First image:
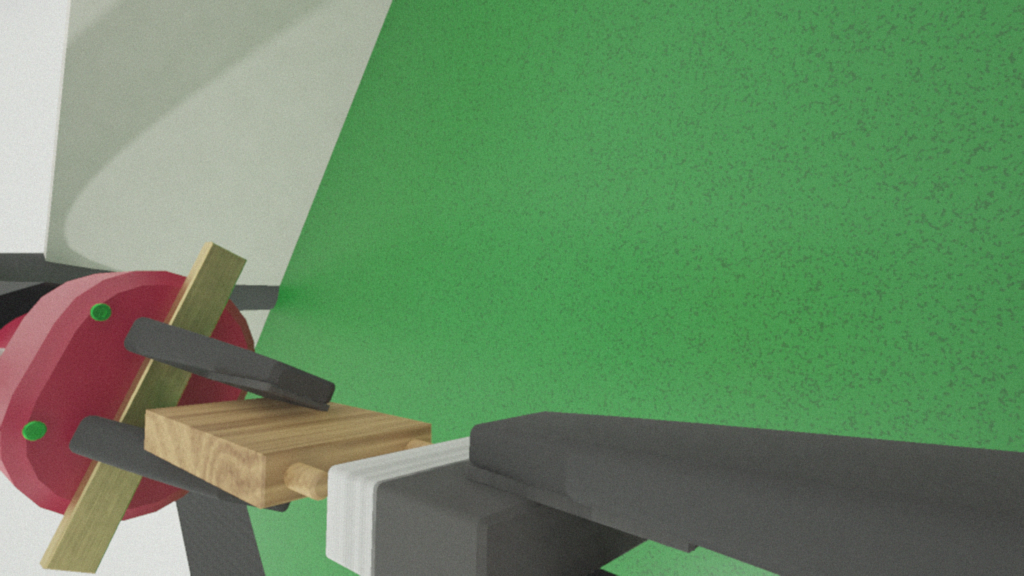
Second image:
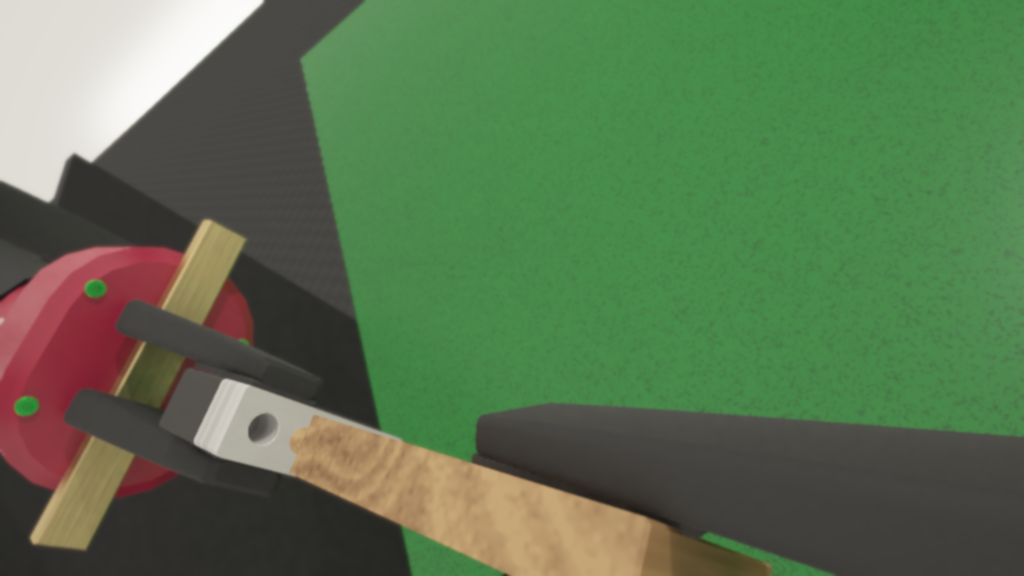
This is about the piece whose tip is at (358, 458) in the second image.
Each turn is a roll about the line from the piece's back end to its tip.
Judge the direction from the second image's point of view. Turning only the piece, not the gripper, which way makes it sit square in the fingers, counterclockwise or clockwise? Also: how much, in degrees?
counterclockwise, 23°
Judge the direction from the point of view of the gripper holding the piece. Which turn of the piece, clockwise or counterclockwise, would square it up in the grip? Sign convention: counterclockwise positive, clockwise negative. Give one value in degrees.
23
